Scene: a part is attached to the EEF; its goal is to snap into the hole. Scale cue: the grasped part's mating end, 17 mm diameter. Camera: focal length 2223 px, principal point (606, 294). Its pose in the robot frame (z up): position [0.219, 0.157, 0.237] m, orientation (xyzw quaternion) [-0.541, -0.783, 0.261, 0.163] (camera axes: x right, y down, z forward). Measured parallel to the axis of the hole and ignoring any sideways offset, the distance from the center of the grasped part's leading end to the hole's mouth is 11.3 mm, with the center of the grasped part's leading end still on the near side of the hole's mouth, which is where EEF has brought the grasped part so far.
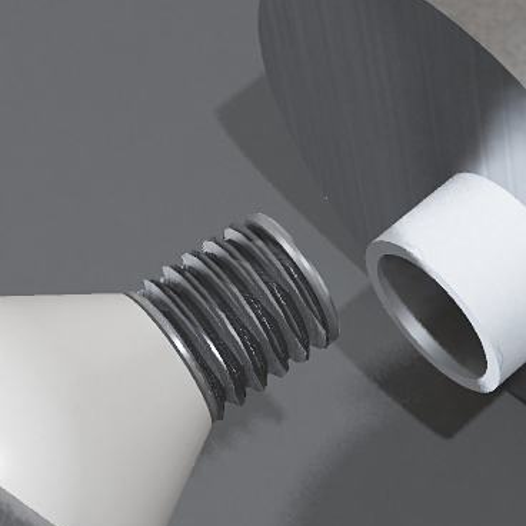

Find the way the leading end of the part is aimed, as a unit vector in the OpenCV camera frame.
[0.76, -0.54, 0.36]

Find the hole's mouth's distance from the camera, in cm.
25.0 cm

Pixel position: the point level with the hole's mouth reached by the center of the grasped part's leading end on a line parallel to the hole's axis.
(372, 212)

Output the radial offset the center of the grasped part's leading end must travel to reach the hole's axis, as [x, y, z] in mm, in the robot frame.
[2.8, 7.0, -12.5]

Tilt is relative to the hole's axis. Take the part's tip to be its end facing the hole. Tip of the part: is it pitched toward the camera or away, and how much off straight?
Toward, 3°

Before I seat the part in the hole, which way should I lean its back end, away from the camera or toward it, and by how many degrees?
Toward the camera, by 3 degrees.

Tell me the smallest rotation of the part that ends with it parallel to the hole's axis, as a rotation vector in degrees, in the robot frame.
[0, 0, 6]

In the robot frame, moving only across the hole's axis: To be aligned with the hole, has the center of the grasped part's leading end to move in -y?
No

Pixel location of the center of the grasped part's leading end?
(296, 274)

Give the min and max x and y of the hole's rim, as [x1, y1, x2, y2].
[377, 254, 487, 378]

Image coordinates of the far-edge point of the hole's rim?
(409, 333)

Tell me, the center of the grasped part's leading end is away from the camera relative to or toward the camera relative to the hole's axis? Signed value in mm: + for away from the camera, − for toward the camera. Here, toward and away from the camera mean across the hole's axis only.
-7

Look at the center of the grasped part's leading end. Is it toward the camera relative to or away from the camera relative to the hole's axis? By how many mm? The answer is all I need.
7 mm toward

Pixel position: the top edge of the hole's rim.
(381, 256)

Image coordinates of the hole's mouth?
(431, 317)

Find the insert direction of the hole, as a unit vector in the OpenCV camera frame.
[0.68, -0.60, 0.41]

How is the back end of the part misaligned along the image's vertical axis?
Tilted up

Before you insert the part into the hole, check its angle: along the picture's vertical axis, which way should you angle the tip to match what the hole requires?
Up

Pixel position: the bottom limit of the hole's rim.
(481, 377)

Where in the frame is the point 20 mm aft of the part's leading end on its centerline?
(139, 377)

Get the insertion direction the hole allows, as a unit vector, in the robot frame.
[-0.93, 0.37, 0.00]
